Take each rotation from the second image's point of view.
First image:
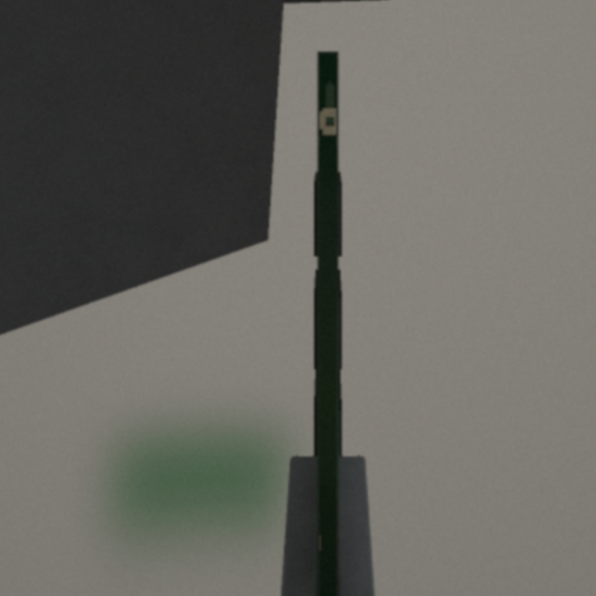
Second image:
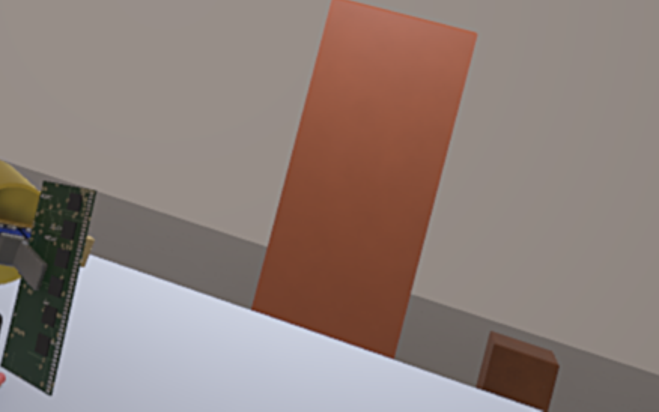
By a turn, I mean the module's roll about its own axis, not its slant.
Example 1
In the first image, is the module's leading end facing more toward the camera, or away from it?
Away
